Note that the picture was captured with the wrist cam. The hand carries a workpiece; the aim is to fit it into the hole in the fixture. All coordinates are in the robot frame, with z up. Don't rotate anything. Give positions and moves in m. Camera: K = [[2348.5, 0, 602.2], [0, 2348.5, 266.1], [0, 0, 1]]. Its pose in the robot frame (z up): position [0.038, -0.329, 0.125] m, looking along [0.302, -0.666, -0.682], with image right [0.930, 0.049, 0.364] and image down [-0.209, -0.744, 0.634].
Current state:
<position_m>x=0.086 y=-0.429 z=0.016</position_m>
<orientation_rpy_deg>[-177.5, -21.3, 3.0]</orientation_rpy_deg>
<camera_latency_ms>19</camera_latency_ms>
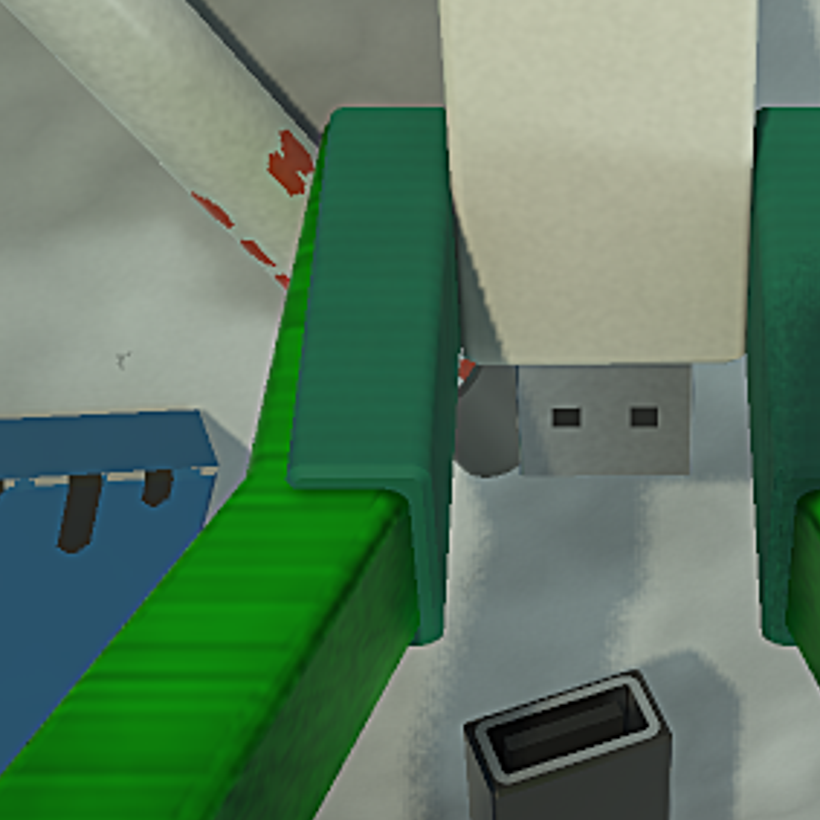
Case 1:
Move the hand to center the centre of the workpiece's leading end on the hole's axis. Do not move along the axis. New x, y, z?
x=0.083 y=-0.429 z=0.016
